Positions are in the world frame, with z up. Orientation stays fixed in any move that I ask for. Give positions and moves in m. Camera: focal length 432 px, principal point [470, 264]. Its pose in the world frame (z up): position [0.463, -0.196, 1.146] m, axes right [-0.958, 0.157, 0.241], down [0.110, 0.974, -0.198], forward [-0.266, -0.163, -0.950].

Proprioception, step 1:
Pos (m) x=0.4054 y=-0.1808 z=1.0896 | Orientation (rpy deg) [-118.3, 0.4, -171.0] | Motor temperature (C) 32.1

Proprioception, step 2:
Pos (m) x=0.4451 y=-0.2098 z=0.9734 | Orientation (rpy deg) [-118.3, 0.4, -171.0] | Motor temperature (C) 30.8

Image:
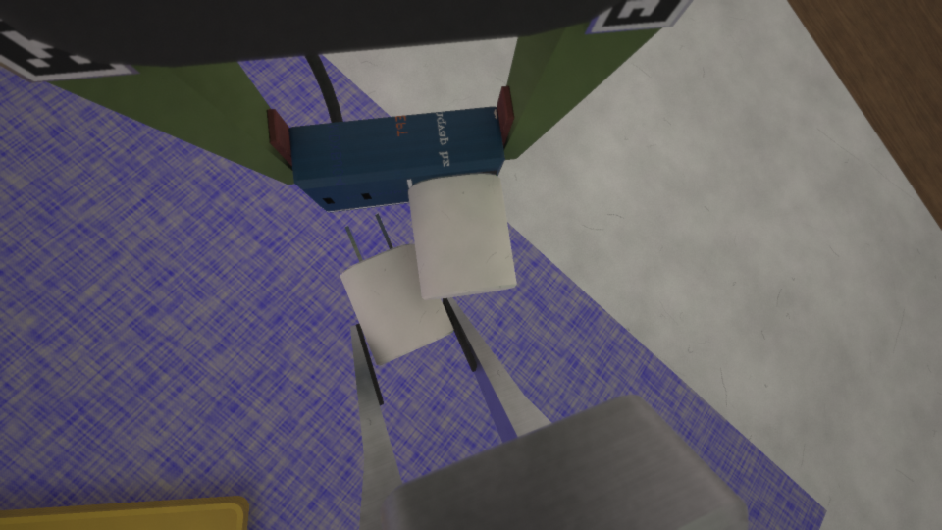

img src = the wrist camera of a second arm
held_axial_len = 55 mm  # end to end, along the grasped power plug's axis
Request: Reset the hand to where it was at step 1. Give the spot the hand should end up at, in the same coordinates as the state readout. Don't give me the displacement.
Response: x=0.4054 y=-0.1808 z=1.0896

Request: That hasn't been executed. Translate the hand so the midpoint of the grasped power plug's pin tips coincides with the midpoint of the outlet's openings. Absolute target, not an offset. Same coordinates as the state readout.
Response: x=0.4501 y=-0.2101 z=1.0003

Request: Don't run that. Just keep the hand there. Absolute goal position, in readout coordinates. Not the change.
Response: x=0.4451 y=-0.2098 z=0.9734

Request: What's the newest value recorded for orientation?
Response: [-118.3, 0.4, -171.0]
